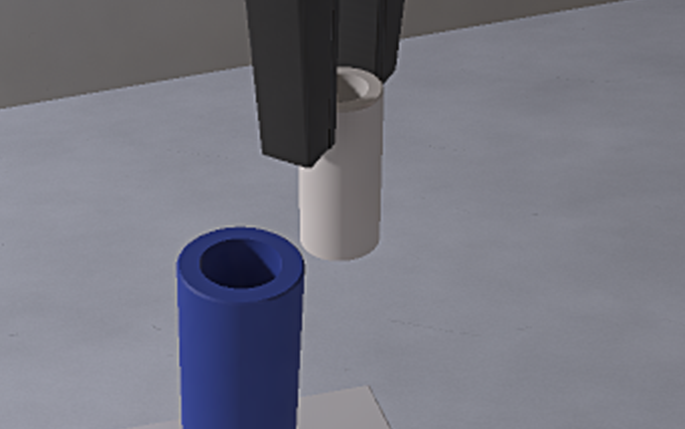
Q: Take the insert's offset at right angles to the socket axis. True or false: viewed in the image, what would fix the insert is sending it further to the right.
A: False

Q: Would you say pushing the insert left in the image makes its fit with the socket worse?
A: No

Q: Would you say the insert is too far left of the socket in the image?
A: No

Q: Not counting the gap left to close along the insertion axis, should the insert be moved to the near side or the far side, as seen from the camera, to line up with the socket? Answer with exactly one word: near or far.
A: far

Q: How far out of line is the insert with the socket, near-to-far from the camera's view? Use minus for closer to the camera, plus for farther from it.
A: -7.7 mm

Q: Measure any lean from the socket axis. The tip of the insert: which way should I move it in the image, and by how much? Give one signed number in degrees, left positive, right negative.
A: 3.4°

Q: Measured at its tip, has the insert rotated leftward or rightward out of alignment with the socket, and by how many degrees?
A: Rightward, 3.4°

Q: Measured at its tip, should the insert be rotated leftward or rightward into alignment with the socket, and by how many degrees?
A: Leftward, 3.4°
